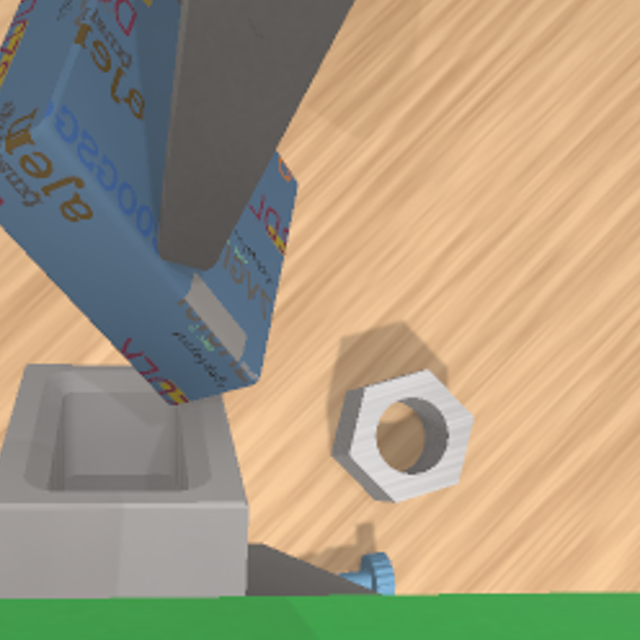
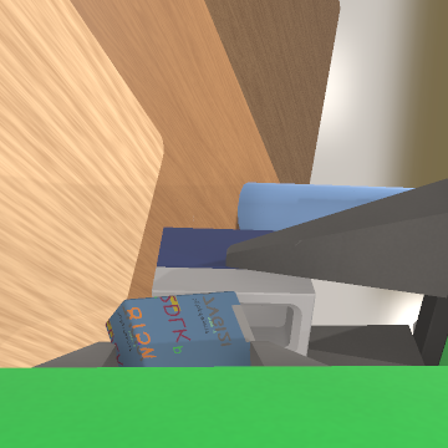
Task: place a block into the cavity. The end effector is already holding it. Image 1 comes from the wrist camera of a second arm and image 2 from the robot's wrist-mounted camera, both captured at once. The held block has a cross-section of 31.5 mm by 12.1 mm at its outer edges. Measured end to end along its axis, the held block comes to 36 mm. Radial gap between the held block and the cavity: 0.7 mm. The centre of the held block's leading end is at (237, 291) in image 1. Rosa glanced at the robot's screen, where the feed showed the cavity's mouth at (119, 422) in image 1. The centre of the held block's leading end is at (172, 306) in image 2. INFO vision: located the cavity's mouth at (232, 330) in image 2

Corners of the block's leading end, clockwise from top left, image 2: (124, 299), (234, 290), (211, 311), (105, 322)
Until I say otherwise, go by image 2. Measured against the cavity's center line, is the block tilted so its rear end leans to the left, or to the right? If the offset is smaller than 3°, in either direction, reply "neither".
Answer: Right
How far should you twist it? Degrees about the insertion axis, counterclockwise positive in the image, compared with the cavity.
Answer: +23
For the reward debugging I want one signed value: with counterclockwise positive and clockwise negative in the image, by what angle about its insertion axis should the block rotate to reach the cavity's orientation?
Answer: 23°
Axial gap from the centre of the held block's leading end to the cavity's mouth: 10.5 mm
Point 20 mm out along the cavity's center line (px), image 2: (235, 376)
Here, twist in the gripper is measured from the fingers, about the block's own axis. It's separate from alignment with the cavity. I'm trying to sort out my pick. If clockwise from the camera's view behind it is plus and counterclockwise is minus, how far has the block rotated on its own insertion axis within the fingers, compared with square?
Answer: 30°
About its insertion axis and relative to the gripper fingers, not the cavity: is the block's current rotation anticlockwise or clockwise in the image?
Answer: clockwise
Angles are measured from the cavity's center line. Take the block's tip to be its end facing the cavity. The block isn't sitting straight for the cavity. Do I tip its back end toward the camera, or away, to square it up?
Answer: Toward
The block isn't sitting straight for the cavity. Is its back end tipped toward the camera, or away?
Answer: Away
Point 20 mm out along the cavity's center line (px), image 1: (117, 230)
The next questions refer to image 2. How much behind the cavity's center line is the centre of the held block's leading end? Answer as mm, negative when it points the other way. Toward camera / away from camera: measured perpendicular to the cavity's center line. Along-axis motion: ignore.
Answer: -13.6
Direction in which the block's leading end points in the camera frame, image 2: [-0.36, -0.89, 0.29]
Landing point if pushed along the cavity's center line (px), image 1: (234, 379)
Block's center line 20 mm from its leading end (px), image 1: (137, 164)
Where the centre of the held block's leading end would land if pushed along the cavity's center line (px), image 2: (175, 285)
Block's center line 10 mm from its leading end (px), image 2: (186, 343)
